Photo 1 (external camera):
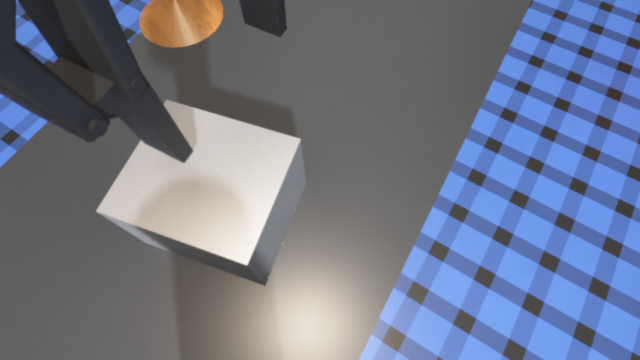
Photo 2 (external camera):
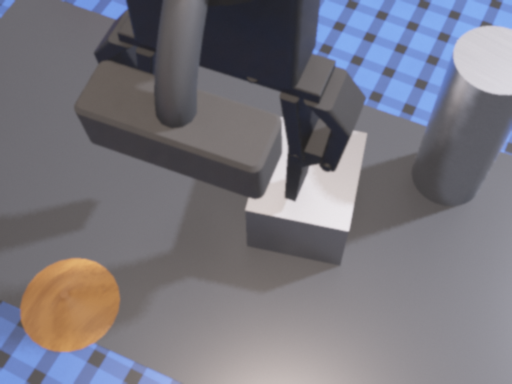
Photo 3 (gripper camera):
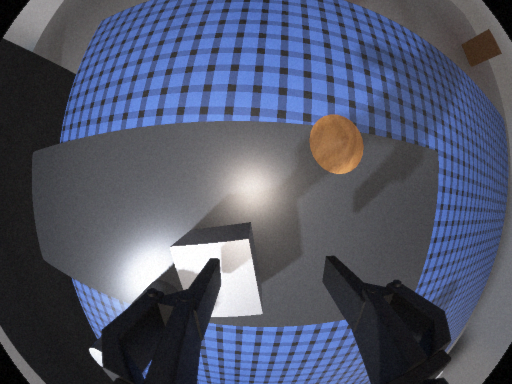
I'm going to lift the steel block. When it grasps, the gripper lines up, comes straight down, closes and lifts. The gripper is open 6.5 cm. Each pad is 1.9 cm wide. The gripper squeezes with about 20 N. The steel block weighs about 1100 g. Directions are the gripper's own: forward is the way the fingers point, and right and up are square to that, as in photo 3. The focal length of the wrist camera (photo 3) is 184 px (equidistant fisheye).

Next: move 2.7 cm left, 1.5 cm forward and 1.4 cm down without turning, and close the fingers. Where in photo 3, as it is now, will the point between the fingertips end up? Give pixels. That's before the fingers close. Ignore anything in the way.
(233, 279)

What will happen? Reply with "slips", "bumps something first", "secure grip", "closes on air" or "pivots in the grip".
bumps something first
